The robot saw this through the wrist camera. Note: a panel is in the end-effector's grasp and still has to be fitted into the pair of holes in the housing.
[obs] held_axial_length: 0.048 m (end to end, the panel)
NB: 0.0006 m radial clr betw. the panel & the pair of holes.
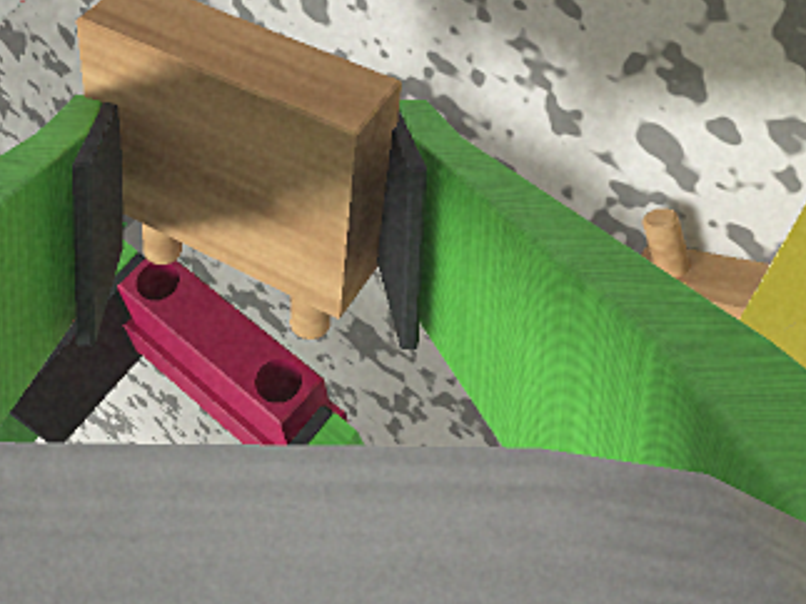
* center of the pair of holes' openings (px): (215,329)
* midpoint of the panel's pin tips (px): (234,287)
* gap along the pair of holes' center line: 5 mm
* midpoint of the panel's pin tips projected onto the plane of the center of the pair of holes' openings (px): (239,303)
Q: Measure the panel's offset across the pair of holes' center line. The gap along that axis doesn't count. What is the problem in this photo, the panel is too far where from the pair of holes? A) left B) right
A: B
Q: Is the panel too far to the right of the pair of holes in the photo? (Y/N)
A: Y
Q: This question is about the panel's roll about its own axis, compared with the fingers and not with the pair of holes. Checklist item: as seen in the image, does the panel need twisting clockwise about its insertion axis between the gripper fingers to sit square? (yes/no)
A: No
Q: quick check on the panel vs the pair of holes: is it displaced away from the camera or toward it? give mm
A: away from the camera, 3 mm
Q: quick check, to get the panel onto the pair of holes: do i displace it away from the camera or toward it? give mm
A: toward the camera, 3 mm
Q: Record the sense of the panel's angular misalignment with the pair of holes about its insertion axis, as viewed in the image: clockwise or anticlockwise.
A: anticlockwise
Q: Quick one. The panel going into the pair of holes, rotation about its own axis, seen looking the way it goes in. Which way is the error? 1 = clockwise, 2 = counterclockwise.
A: 2
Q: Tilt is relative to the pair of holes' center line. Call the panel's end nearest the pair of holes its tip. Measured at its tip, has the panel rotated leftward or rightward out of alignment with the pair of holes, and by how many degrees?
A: Leftward, 12°
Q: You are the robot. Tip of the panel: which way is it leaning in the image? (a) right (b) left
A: b
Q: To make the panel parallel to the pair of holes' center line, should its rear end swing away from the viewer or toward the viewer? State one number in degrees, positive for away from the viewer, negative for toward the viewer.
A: -8
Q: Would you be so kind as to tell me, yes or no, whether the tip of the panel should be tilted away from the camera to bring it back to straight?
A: Yes
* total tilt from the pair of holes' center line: 15°
